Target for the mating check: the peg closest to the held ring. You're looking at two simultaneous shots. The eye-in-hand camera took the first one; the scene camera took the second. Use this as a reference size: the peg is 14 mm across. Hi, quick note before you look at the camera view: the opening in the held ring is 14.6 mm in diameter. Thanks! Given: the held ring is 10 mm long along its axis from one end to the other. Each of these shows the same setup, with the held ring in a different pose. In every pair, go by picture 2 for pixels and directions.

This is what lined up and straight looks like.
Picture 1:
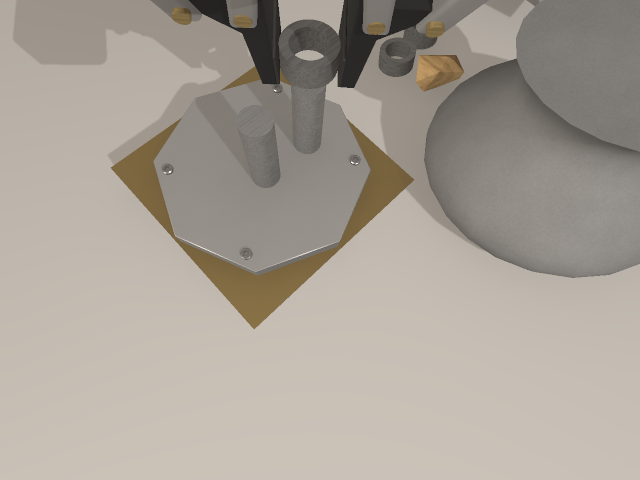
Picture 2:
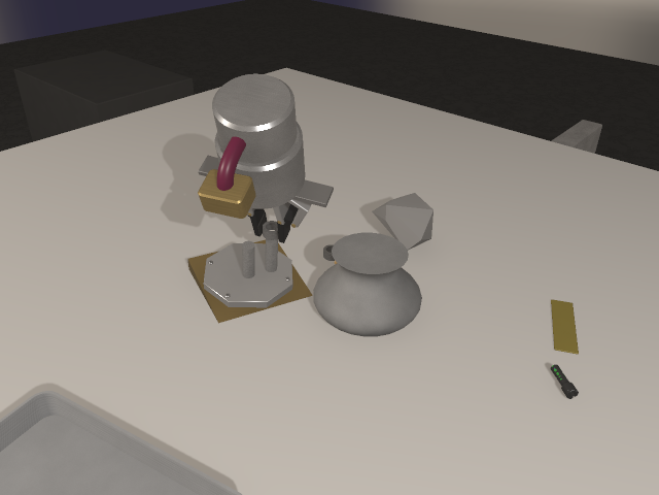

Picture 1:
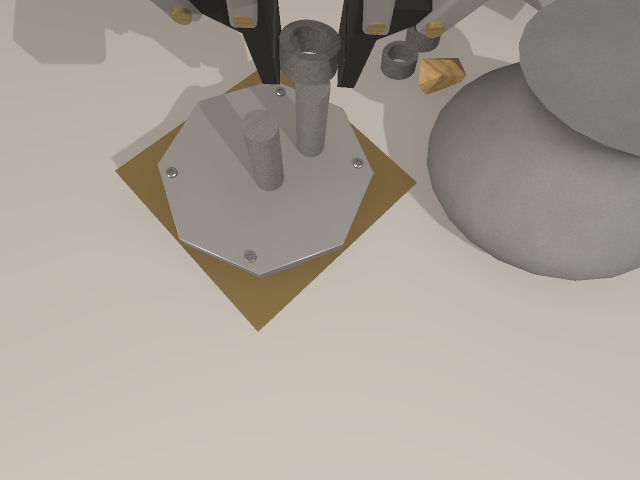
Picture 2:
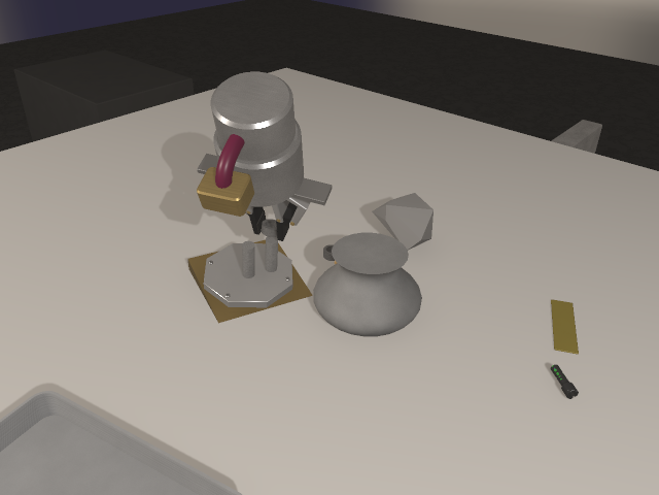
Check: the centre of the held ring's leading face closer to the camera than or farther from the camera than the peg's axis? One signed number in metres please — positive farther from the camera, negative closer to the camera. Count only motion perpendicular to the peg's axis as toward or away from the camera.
0.002
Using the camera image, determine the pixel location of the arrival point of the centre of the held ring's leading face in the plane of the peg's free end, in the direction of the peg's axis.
(270, 238)
